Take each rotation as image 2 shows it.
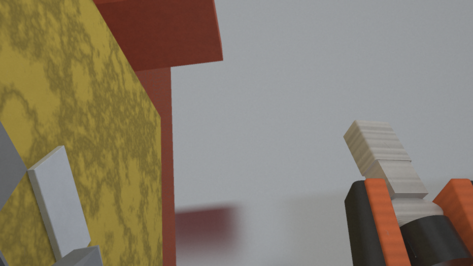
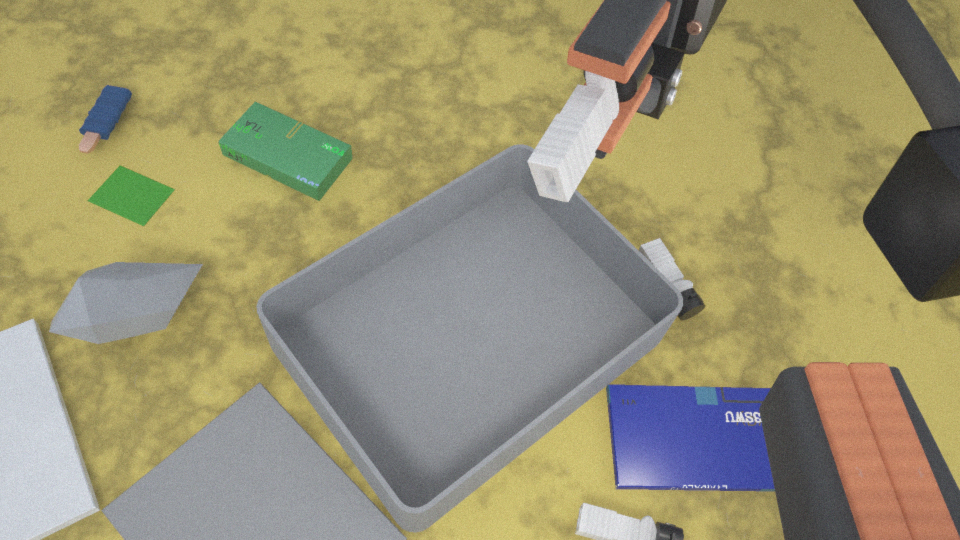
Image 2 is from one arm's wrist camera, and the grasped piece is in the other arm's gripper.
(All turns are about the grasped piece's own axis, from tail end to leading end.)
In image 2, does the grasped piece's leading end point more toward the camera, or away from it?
toward
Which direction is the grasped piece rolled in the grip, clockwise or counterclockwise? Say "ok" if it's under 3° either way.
counterclockwise
